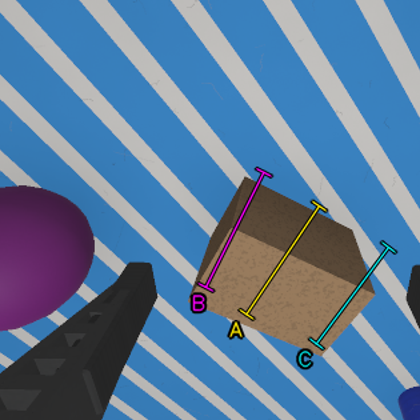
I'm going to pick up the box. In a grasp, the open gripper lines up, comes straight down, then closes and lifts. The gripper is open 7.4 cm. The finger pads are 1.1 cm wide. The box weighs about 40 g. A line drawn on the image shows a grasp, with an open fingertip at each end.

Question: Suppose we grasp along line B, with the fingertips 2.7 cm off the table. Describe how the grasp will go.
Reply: It's held firmly, and lifts cleanly.
